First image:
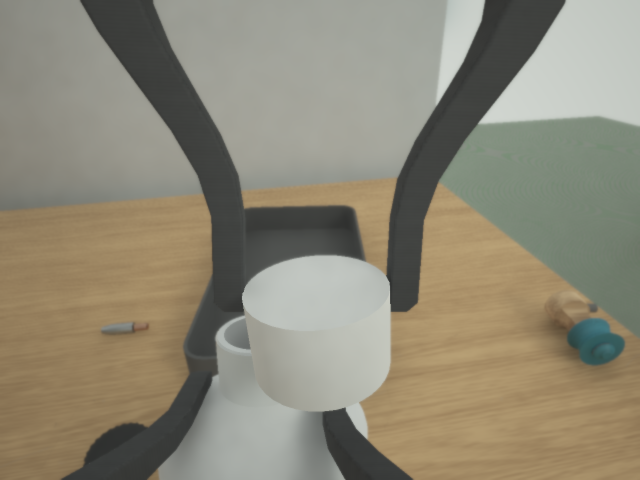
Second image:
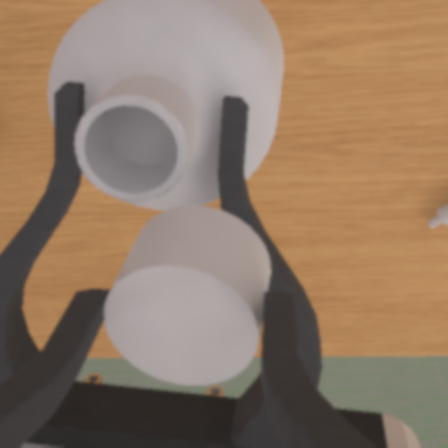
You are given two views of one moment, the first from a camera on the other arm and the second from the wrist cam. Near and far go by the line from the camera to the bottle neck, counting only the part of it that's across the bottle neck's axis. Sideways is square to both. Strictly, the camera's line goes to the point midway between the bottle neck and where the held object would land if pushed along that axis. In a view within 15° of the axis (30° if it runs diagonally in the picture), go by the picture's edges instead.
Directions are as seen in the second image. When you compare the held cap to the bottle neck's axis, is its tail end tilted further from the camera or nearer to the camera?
Further

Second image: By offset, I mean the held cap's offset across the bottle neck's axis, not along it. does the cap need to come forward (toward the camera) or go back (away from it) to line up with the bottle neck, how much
forward, 14 mm

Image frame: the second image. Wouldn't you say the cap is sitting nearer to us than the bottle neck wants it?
No

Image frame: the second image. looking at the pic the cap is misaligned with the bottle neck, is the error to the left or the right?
to the right

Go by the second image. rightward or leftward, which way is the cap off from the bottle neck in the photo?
rightward
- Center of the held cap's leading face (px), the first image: (322, 359)
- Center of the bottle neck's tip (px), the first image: (260, 330)
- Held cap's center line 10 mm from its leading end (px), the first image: (318, 318)
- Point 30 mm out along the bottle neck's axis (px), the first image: (255, 216)
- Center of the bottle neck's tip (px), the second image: (130, 150)
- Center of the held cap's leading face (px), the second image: (202, 262)
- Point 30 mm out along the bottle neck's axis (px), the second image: (77, 228)
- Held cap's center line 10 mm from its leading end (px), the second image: (190, 299)
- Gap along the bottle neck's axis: 4 mm
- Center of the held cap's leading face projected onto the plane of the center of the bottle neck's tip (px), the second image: (205, 250)
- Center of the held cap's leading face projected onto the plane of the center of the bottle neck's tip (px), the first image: (322, 378)

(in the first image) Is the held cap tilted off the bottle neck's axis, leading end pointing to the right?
Yes

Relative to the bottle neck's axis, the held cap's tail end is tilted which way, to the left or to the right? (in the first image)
Left
